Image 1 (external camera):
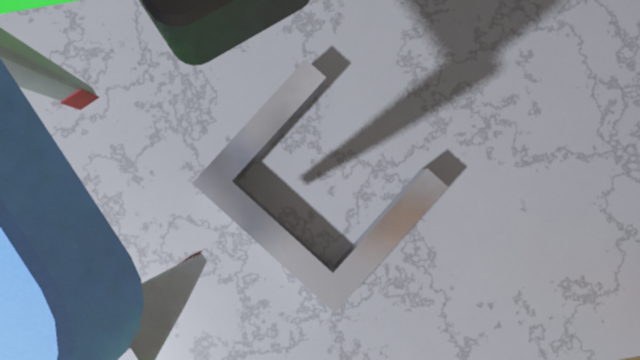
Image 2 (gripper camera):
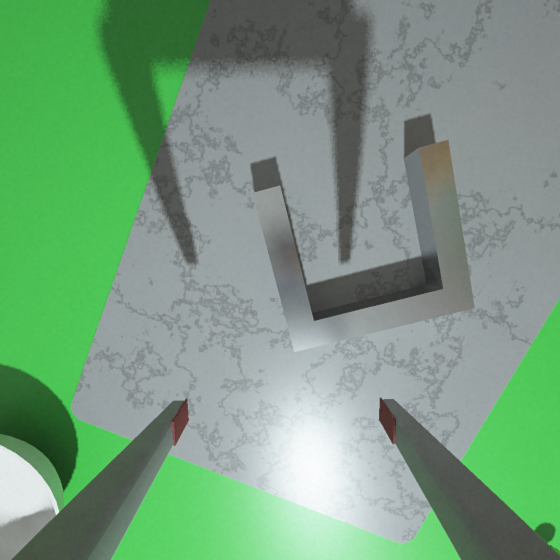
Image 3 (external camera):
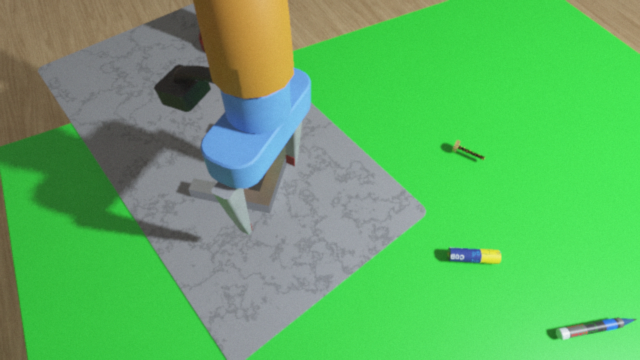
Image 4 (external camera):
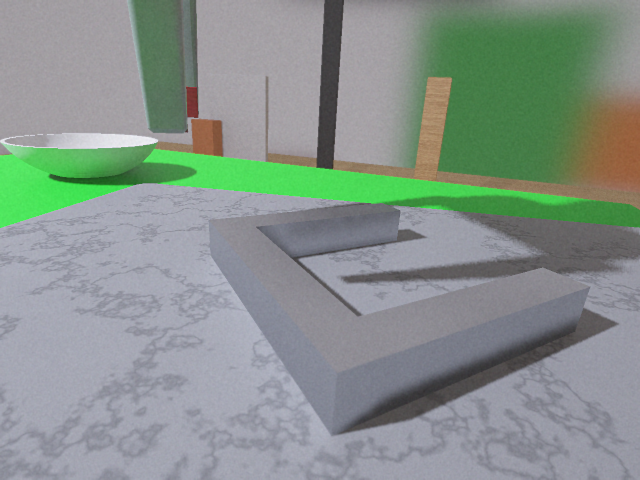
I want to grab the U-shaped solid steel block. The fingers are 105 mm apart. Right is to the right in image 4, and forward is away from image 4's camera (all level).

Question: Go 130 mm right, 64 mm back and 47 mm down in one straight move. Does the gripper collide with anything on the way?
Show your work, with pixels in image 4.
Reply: Path of the gripper's tip: (180, 122) to (465, 273)
Height above the table: 70 mm to 23 mm
Nothing is in the way.
Answer: No.
